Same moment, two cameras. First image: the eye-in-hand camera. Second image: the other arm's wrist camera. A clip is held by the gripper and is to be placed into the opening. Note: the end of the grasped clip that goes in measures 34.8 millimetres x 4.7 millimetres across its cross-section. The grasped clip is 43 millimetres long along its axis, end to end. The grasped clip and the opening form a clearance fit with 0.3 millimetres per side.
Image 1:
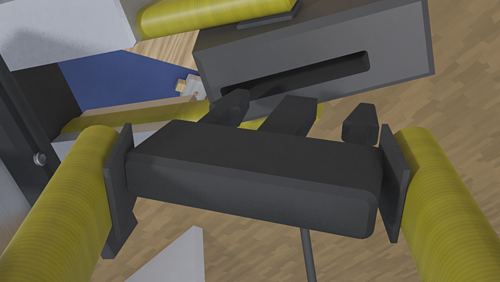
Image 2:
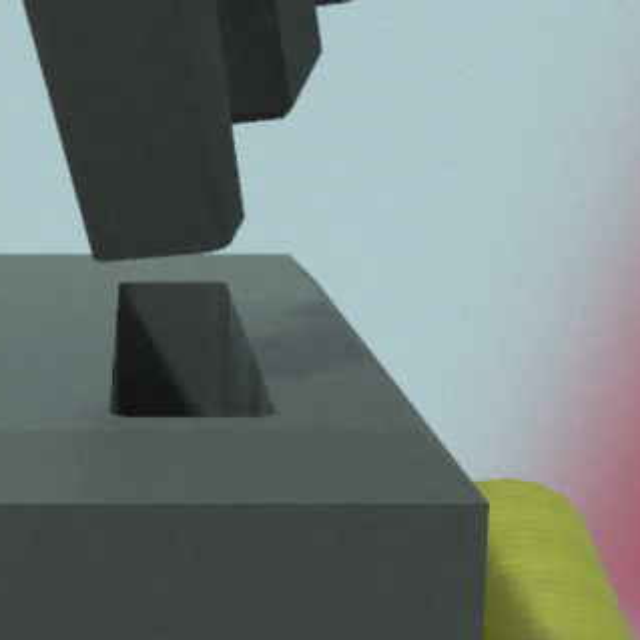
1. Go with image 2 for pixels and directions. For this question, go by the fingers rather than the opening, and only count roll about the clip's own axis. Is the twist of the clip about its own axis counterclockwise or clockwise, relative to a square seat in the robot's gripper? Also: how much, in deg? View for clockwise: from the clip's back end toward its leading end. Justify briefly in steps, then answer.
Across its leading end, its midline runs from (192, 105) to (309, 91)
Square in the fingers, that would run from (192, 105) to (310, 91)
So it's rolled about 1° clockwise
Final answer: 1 degree clockwise
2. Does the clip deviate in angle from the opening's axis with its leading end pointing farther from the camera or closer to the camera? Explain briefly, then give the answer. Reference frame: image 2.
If it were straight, the clip would be seen about 89° from end-on
It's seen about 73° from end-on
Its back end leans 89 - 73 = 16° closer to the camera, so its leading end points farther from the camera
Final answer: Farther
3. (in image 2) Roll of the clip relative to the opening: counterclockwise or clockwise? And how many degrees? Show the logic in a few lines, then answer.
Across its leading end, its midline runs from (192, 105) to (309, 91)
Matched to the opening, that would run from (191, 110) to (310, 86)
So it's rolled about 16° clockwise
Final answer: 16 degrees clockwise
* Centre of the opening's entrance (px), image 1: (294, 79)
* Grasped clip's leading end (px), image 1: (301, 106)
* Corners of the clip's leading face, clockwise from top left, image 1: (235, 88), (375, 104), (373, 125), (235, 107)
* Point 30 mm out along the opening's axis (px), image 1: (305, 143)
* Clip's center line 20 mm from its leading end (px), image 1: (278, 139)
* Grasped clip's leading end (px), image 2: (250, 98)
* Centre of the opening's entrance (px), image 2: (180, 334)
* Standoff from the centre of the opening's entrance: 9.2 mm
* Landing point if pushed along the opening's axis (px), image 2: (247, 332)
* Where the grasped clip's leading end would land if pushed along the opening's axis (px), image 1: (298, 89)
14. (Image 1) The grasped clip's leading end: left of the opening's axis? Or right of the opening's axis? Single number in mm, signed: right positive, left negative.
0.7
